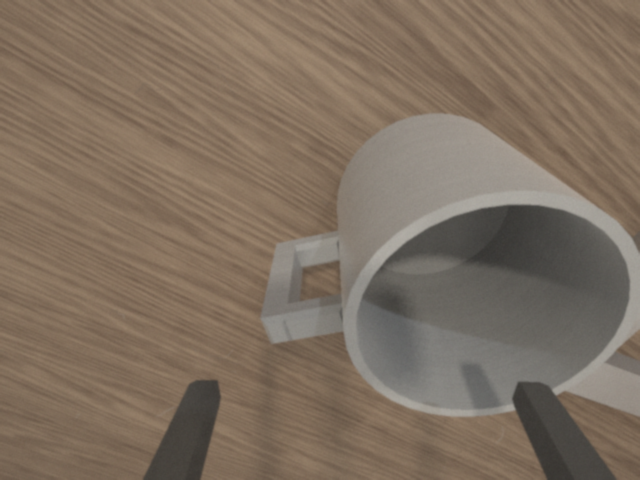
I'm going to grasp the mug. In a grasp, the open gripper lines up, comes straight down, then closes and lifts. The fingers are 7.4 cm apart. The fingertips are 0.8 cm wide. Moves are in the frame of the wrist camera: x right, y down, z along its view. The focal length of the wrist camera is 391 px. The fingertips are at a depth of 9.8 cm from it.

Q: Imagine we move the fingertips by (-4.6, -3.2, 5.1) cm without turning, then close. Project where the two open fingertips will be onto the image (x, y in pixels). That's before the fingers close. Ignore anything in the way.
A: (133, 253) and (326, 253)

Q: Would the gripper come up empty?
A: Yes
